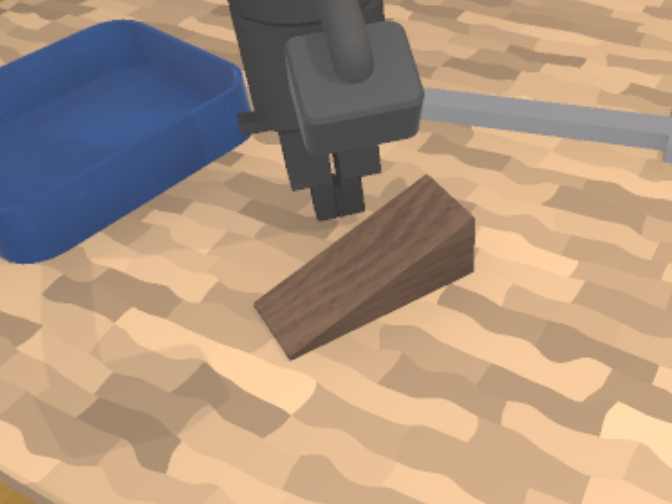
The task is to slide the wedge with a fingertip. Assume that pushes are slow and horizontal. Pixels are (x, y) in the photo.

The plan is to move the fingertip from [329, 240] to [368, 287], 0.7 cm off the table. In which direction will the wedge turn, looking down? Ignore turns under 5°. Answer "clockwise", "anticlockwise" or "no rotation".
anticlockwise
